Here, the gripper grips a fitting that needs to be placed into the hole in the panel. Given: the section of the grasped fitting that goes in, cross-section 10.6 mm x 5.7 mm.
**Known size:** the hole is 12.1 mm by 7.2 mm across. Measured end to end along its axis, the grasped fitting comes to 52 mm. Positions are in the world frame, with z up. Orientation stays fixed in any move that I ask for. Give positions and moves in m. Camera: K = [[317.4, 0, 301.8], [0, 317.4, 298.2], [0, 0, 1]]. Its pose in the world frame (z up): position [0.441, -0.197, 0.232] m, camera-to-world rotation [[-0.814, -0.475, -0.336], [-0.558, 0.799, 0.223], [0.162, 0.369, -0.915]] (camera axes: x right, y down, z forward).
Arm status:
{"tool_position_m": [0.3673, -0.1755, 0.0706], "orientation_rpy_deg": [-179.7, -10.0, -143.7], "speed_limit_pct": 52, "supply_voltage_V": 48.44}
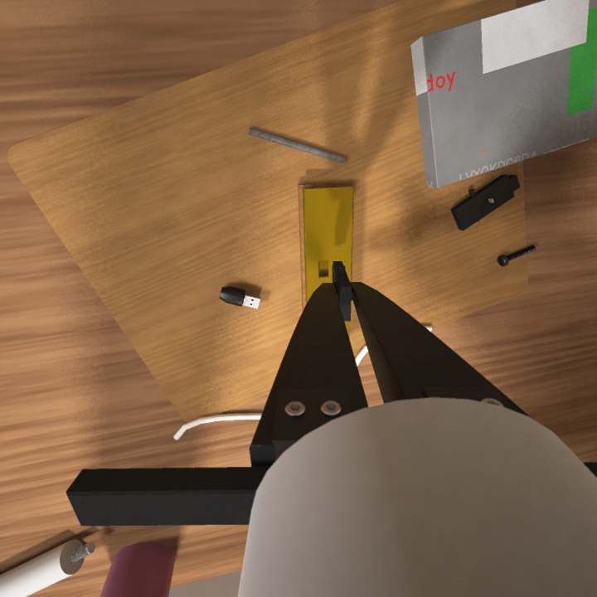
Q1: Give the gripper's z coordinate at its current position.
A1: 0.0706
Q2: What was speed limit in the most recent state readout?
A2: 52%
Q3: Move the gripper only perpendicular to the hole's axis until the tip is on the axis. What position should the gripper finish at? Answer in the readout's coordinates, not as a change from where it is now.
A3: [0.3670, -0.1703, 0.0706]
